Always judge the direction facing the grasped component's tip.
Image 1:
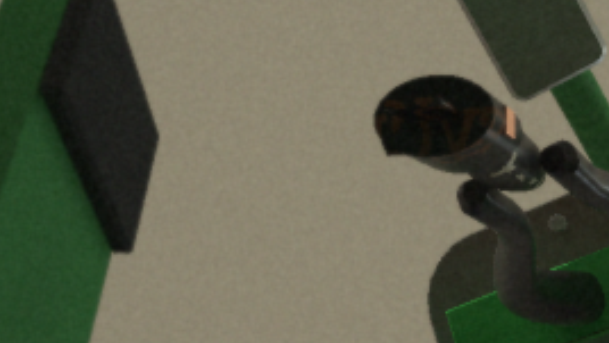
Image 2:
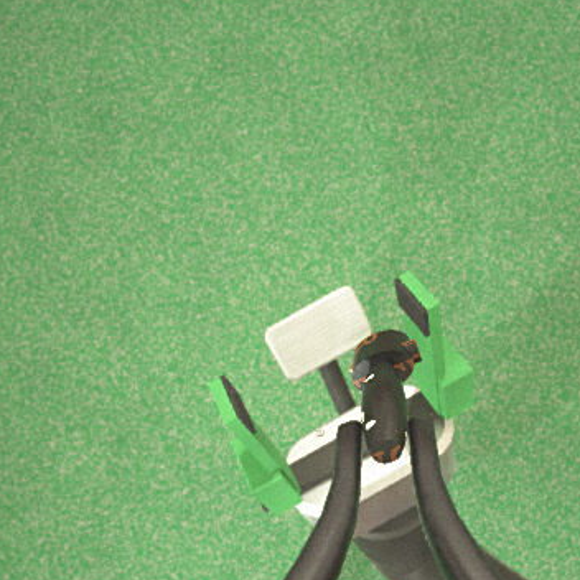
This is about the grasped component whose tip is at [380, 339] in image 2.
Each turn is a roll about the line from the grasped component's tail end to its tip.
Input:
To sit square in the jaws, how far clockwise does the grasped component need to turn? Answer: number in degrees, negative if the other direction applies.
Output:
-20

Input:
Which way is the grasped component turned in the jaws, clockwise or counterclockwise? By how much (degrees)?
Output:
20 deg clockwise
